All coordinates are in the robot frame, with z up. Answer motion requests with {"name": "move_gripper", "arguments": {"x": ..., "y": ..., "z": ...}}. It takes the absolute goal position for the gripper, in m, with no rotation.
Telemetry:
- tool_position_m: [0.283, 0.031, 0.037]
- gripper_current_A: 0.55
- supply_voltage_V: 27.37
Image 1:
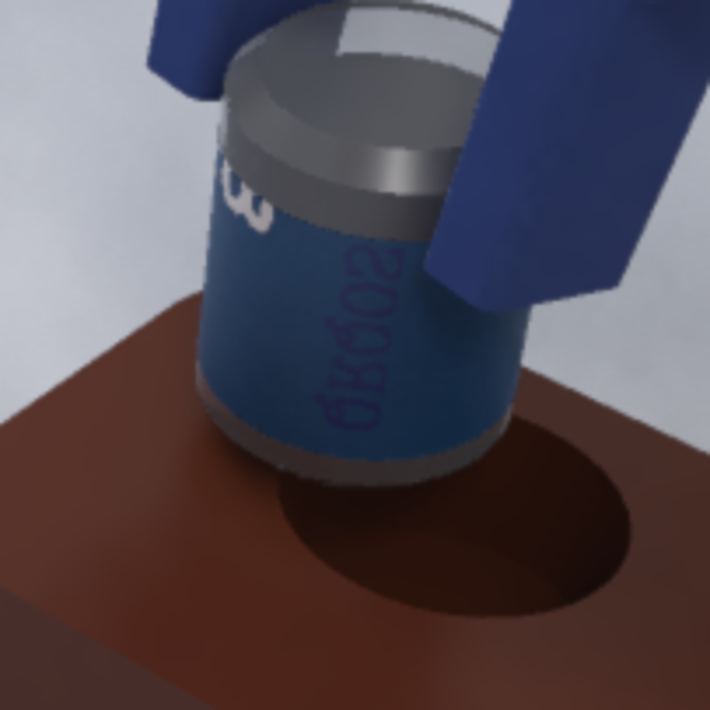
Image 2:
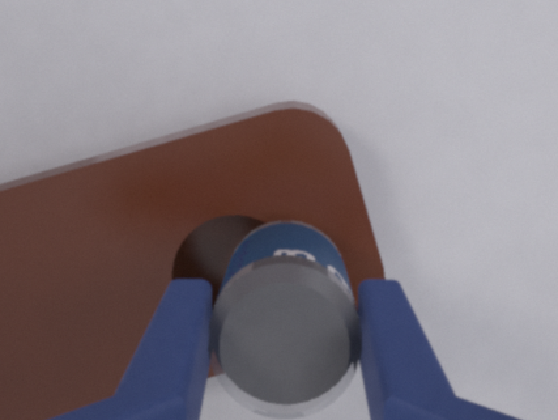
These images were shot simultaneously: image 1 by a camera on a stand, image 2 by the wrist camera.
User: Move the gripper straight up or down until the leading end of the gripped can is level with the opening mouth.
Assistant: {"name": "move_gripper", "arguments": {"x": 0.283, "y": 0.031, "z": 0.035}}
